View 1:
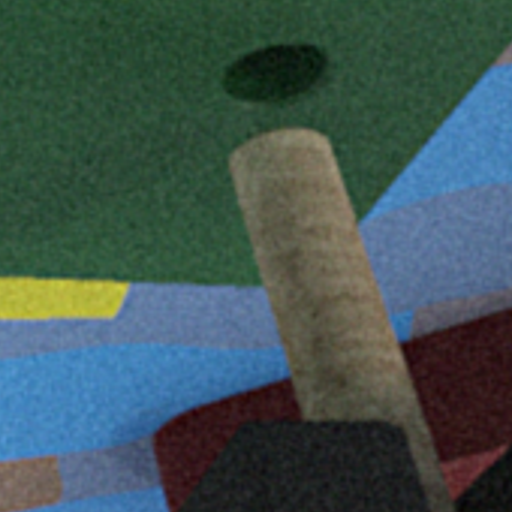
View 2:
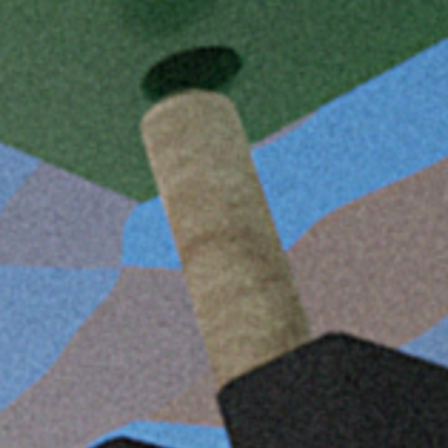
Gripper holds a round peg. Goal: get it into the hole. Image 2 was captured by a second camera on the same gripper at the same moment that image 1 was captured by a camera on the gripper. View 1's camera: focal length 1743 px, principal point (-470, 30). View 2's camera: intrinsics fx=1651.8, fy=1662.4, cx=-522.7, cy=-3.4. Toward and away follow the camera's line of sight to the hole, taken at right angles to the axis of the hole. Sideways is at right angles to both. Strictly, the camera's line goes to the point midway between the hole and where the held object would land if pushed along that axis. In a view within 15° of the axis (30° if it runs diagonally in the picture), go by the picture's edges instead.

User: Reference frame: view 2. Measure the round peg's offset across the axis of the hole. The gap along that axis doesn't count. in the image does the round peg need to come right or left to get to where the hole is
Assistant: right
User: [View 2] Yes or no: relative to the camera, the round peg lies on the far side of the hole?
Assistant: No
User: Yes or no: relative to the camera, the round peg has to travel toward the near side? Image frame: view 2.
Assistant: No
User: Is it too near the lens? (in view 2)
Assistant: Yes
